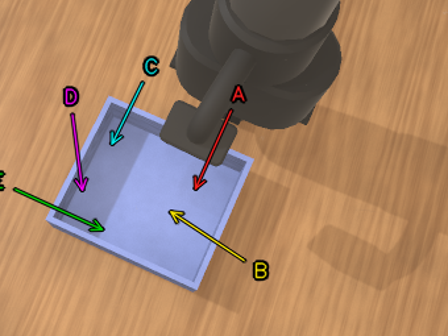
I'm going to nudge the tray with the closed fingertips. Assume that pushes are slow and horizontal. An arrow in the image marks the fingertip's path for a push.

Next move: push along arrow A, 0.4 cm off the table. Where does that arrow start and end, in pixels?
From (231, 110) to (195, 188)

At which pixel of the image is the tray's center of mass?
(150, 195)

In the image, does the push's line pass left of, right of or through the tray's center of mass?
Right of it

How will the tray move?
It slides, and turns clockwise by about 10° (seen from above).
